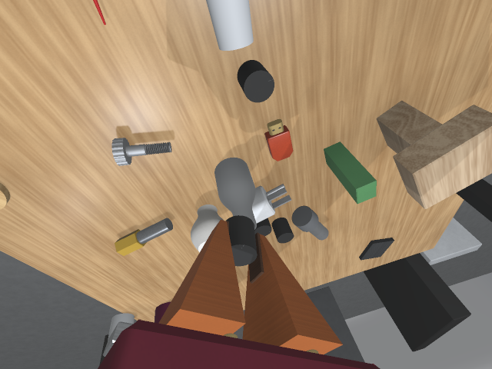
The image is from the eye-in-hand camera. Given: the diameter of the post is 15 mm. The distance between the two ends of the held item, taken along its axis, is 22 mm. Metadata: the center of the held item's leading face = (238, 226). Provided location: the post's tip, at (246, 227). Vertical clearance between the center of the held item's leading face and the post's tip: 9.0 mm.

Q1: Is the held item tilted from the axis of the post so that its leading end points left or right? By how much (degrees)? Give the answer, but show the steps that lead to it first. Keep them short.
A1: Leading end at (238, 226)
20 mm back along its center line: (239, 252)
If it were straight, that would be at (245, 253)
The difference has a component of 5.2 px left
At about 1.78 px/mm, that's 5.2 / 1.78 = 2.9 mm
Its tail end leans asin(2.9 / 20) = 8° that way, so its leading end points right
Answer: Right, 8°

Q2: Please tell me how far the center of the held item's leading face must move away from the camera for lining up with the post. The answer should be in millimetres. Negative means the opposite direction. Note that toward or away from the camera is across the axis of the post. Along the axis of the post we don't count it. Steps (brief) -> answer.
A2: Leading end at (238, 226), post at (246, 227)
Gap along the axis ≈ 9.0 mm
Pushed straight on, it lands at (236, 215)
Its miss has a component of 14.5 px toward the camera
Scale that way ≈ 0.91 px/mm
Offset = 14.5 / 0.91 = 15.9 mm
Answer: 15.9
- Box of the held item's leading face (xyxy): [223, 215, 253, 236]
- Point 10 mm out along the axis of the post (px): (249, 239)
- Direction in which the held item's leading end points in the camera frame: [-0.05, -0.60, 0.80]
